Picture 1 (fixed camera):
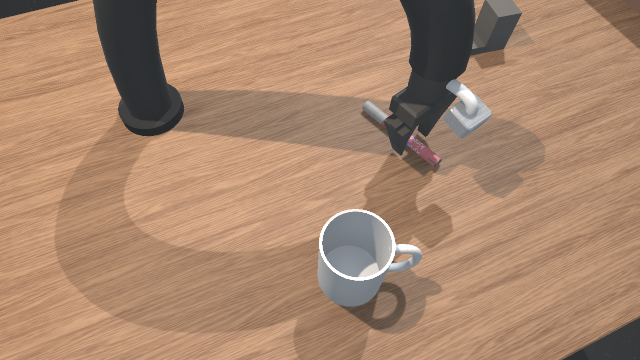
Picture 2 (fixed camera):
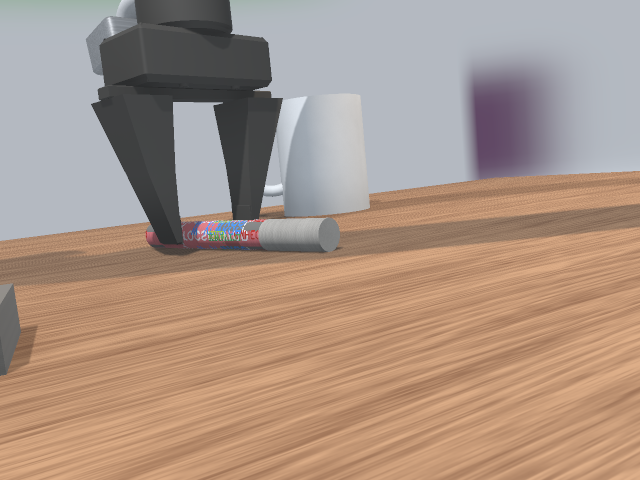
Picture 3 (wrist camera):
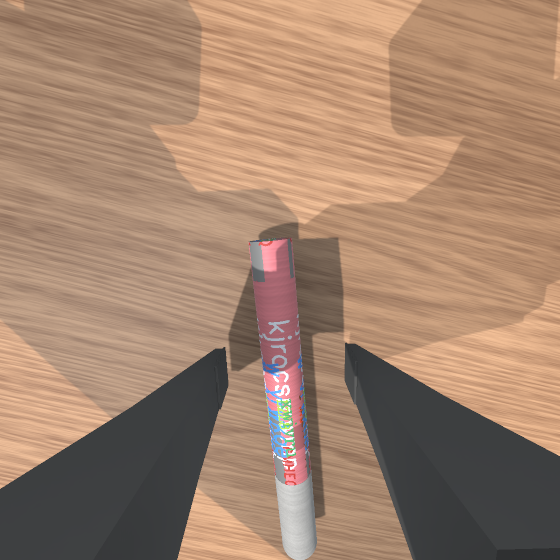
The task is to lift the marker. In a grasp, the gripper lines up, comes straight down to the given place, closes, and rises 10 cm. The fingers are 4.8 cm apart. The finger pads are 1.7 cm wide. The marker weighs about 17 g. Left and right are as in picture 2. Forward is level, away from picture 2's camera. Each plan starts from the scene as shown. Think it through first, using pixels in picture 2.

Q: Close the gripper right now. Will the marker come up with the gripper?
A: Open fingertips: (174, 243) and (243, 231)
Their height above the table: 0.7 cm
Way in: clear.
The fingers overlap it by 1.0 cm from their tips.
Width at the pads: 1.6 cm
Once gripped, the pads press on it head-on.
Weight: about 17 g
Center of mass: (231, 234), 2.0 cm horizontally from the middle of where it's gripped
The pads can hold that.
Answer: Yes

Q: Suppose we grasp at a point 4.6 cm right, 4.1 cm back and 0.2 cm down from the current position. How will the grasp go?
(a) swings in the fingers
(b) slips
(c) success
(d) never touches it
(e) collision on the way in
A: Open fingertips: (250, 249) and (319, 234)
Their height above the table: 0.5 cm
Way in: clear.
The fingers overlap it by 1.1 cm from their tips.
Width at the pads: 1.6 cm
Once gripped, the pads press on it head-on.
Weight: about 17 g
Center of mass: (231, 234), 4.2 cm horizontally from the middle of where it's gripped
The pads can hold that.
Answer: c

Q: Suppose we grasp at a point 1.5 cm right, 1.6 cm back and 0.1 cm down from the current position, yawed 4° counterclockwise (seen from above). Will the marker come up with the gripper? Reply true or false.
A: Open fingertips: (199, 247) and (264, 233)
Their height above the table: 0.5 cm
Way in: clear.
The fingers overlap it by 1.1 cm from their tips.
Width at the pads: 1.5 cm
Once gripped, the pads press on it head-on.
Weight: about 17 g
Center of mass: (231, 234), 0.2 cm horizontally from the middle of where it's gripped
The pads can hold that.
Answer: true
